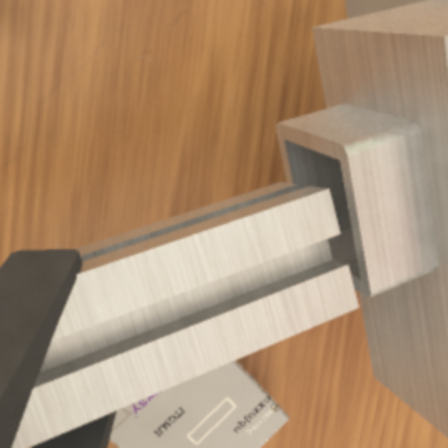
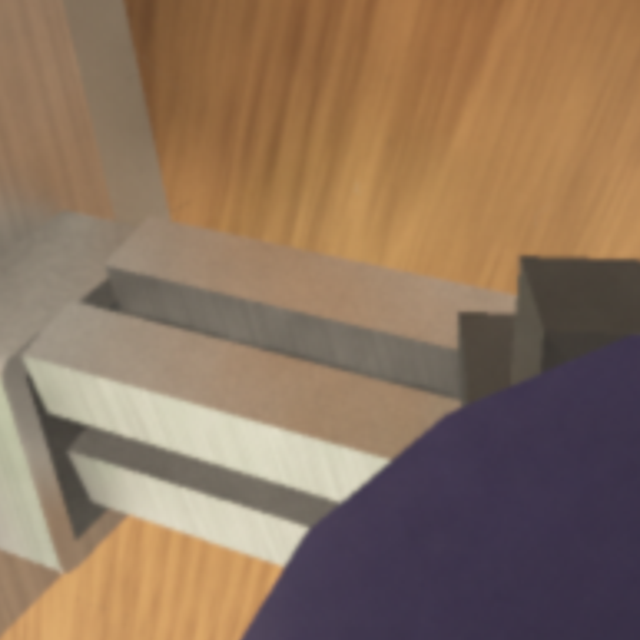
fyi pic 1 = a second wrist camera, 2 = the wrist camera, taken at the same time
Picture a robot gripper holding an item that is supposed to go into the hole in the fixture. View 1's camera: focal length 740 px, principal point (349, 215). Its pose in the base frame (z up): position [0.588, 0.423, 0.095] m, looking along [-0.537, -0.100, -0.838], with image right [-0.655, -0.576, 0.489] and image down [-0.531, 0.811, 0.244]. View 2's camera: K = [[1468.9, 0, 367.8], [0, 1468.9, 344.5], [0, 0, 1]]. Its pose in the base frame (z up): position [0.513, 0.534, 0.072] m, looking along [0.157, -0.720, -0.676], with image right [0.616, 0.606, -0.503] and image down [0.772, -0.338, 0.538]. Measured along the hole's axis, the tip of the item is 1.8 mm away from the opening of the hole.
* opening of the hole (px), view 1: (321, 206)
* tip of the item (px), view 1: (317, 241)
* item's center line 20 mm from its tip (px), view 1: (207, 282)
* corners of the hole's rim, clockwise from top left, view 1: (284, 139), (340, 160), (360, 280), (305, 244)
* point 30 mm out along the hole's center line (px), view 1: (148, 267)
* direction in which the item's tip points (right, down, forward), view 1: [0.86, -0.31, 0.41]
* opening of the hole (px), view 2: (118, 401)
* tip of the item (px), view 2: (120, 359)
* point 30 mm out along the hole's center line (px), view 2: (377, 477)
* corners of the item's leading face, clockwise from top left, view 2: (148, 216), (203, 364), (91, 501), (20, 354)
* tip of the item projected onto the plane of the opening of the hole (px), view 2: (105, 355)
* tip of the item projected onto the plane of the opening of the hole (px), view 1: (327, 237)
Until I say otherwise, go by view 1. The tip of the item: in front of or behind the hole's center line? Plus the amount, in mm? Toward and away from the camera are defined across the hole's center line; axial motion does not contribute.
2 mm behind
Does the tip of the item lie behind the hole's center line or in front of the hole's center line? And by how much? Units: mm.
2 mm behind
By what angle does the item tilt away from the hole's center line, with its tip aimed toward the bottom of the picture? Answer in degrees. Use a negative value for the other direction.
0
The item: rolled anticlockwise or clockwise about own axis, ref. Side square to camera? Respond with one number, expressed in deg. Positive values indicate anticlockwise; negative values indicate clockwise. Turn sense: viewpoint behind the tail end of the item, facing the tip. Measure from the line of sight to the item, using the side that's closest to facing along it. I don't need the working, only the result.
-15
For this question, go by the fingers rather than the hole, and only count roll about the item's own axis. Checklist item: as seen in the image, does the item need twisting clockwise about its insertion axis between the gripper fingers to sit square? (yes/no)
Yes
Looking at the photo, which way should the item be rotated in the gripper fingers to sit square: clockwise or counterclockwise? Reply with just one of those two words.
clockwise
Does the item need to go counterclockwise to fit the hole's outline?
No
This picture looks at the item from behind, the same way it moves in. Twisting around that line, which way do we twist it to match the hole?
Clockwise.
